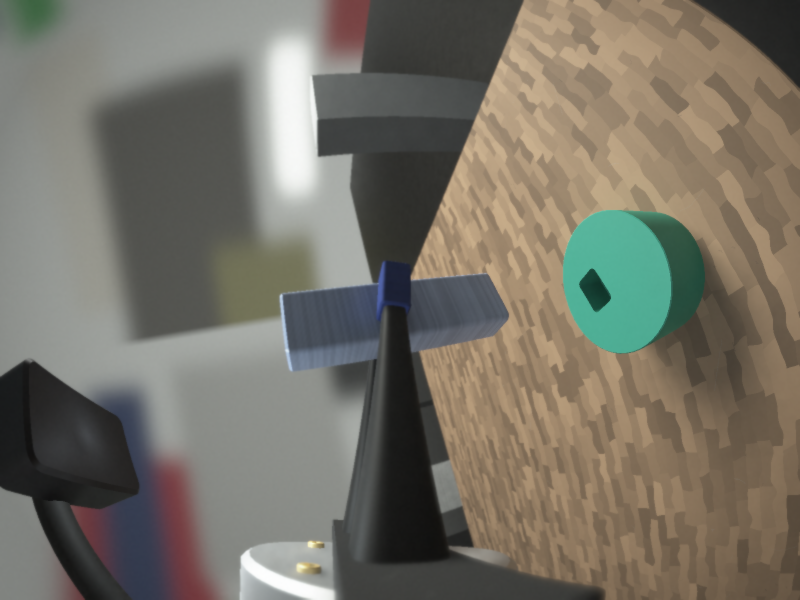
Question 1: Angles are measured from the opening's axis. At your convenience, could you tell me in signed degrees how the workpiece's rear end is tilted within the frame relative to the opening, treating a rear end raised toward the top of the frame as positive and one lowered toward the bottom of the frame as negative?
+2°
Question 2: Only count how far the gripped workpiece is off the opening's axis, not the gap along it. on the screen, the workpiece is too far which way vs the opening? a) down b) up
b
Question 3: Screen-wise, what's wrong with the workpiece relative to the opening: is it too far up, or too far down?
It's too far up on the screen.
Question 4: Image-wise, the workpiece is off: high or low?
High
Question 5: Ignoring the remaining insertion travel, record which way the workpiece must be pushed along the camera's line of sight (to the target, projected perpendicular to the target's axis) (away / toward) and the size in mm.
Away, 20.3 mm
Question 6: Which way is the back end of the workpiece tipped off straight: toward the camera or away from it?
The back end is tipped toward the camera.
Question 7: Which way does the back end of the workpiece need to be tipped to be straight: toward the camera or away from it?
The back end needs to be tipped away from the camera.
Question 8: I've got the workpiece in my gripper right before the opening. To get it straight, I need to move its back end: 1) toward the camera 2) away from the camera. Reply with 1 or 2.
2
